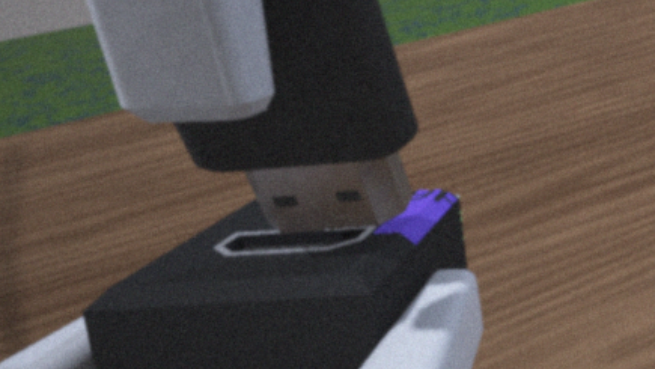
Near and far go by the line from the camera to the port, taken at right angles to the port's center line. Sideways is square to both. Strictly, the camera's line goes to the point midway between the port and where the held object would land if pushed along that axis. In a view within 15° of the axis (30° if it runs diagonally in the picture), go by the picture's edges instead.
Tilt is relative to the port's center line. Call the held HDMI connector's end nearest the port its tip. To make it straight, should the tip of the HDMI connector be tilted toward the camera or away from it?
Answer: The tip should be tilted 15° toward the camera.
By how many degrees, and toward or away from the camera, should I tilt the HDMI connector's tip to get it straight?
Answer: 15 degrees, toward the camera.
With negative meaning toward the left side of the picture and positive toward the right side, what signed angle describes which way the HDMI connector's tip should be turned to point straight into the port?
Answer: -11°
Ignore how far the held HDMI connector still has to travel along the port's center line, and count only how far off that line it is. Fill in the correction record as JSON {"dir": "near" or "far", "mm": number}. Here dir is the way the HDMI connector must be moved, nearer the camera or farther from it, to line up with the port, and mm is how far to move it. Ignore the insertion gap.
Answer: {"dir": "far", "mm": 7.7}
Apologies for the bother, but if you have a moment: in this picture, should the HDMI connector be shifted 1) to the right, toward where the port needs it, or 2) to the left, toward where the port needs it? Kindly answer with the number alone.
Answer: 2
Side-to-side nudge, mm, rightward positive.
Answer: -4.6 mm
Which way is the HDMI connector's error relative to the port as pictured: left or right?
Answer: Right
